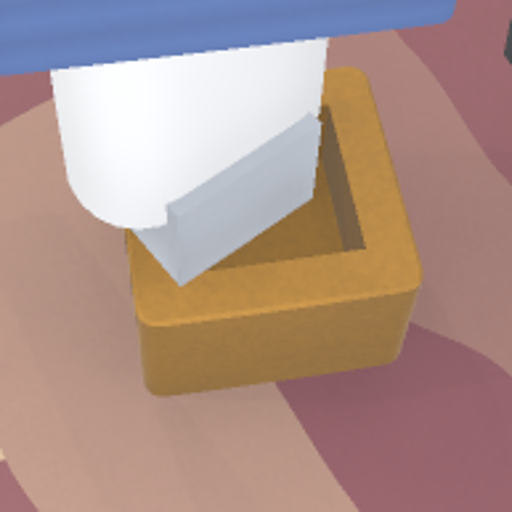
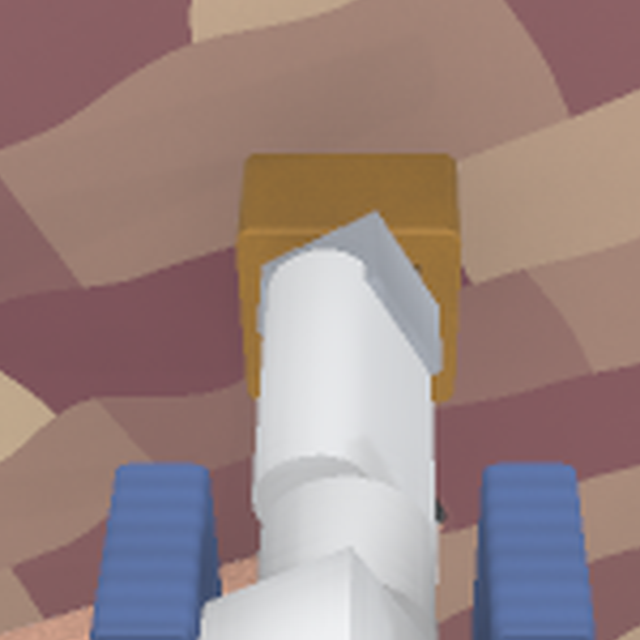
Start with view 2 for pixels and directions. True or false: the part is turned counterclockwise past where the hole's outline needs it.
True

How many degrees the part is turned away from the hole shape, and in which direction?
29° counterclockwise

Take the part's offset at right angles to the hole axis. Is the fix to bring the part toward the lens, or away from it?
Away from the lens, 6.0 mm.

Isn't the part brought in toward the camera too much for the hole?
Yes

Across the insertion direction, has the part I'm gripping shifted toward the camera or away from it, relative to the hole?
It has shifted toward the camera.

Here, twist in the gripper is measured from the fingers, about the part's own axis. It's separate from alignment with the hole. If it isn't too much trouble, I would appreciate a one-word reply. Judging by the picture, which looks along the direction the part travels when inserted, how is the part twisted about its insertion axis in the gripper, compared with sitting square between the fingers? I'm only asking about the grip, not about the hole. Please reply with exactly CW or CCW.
CCW
